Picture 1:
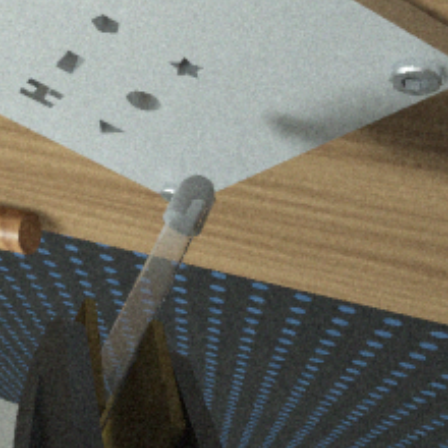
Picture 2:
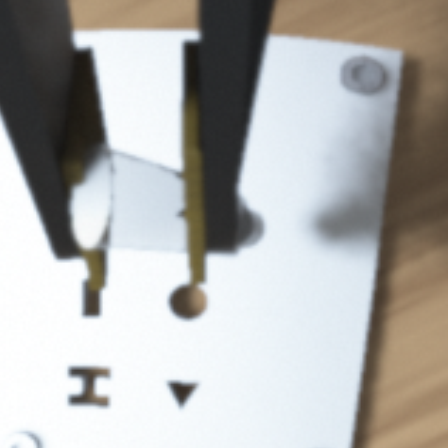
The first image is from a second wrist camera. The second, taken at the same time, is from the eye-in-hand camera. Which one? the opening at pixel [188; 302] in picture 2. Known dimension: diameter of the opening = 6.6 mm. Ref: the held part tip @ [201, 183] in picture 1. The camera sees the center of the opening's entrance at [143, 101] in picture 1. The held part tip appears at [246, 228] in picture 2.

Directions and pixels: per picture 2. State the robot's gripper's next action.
Tilt the held part's tail end 11° right and 3° down in the image, pivoting on its leading end. Move the held part 10 mm left and 13 mm down in the image. Then guide it straight in.
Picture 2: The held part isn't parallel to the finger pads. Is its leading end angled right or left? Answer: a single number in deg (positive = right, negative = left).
16
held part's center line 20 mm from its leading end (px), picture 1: [151, 286]
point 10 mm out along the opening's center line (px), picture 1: [128, 147]
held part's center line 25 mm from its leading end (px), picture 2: [190, 215]
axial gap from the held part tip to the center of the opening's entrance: 17 mm
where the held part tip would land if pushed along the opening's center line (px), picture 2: [252, 229]
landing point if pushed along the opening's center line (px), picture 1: [224, 98]
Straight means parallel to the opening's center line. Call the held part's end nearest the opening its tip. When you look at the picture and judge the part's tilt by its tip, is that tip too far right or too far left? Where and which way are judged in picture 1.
The tip is too far right.
